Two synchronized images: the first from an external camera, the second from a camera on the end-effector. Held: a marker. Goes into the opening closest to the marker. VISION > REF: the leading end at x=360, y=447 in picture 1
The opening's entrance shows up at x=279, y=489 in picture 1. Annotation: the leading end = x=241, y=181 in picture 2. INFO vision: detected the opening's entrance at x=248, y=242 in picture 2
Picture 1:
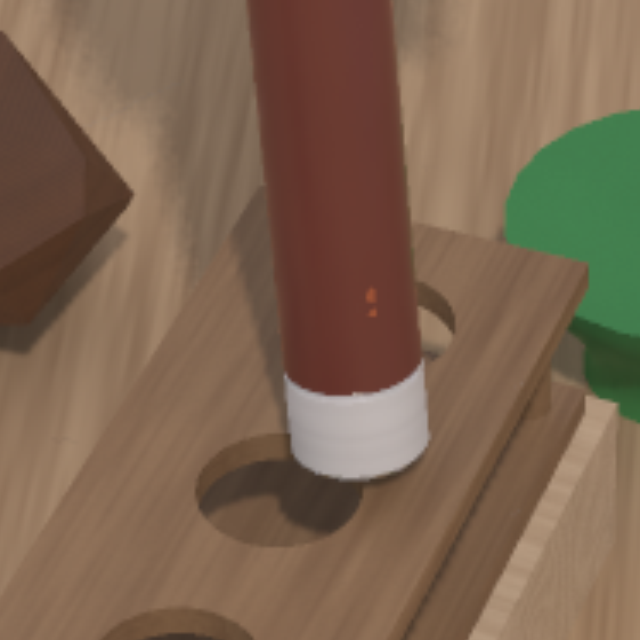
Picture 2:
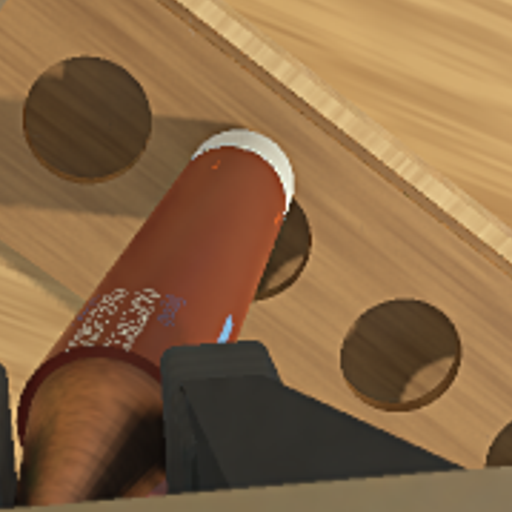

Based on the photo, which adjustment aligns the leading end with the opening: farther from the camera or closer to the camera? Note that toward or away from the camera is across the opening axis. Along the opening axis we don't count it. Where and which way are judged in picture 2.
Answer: farther

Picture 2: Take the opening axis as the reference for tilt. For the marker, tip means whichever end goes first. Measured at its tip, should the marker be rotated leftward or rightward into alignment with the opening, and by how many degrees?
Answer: Leftward, 11°
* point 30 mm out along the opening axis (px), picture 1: x=272, y=296
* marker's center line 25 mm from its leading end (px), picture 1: x=343, y=264
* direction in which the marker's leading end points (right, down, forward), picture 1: [0.06, 0.85, 0.52]
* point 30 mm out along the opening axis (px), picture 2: x=262, y=302
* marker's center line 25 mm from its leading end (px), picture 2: x=216, y=225
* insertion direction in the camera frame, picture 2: [-0.02, -0.32, 0.95]
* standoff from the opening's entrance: 3 mm
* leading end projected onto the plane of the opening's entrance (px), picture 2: x=240, y=177
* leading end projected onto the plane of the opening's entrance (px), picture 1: x=361, y=463

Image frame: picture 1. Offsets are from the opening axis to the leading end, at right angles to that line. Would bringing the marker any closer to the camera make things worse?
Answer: No

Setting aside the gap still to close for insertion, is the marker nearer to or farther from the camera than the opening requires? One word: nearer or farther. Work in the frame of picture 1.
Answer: farther
